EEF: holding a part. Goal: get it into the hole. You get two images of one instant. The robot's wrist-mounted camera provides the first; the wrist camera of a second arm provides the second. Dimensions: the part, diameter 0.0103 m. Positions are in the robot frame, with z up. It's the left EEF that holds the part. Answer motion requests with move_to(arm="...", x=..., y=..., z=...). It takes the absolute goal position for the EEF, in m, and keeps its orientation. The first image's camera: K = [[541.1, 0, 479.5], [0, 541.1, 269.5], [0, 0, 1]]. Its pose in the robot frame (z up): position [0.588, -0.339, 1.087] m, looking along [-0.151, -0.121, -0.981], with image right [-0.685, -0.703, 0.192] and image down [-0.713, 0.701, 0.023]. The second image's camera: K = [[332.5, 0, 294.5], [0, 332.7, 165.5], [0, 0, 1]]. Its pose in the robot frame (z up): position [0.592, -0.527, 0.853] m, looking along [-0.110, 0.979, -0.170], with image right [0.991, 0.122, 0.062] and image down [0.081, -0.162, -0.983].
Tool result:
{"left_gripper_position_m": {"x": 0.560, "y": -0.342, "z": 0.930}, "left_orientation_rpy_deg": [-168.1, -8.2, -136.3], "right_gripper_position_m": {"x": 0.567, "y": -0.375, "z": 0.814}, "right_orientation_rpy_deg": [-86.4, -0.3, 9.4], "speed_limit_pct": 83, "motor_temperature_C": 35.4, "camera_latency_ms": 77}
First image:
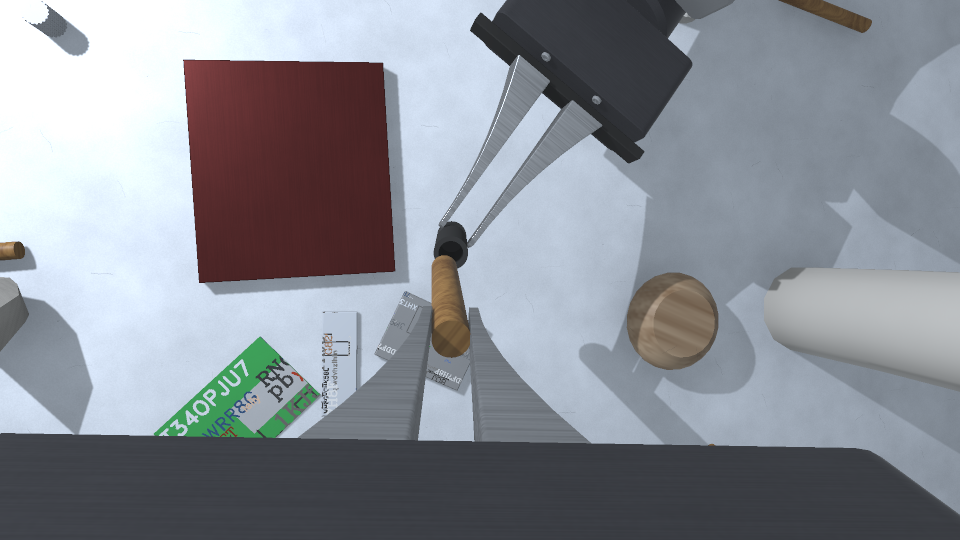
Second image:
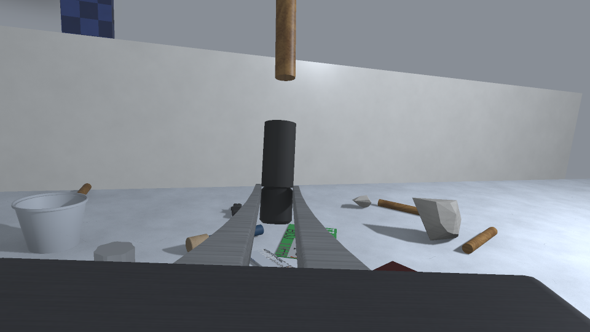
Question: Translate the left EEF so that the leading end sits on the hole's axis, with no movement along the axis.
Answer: move_to(arm="left", x=0.559, y=-0.345, z=0.931)
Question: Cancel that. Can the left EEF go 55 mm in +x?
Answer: move_to(arm="left", x=0.615, y=-0.342, z=0.930)
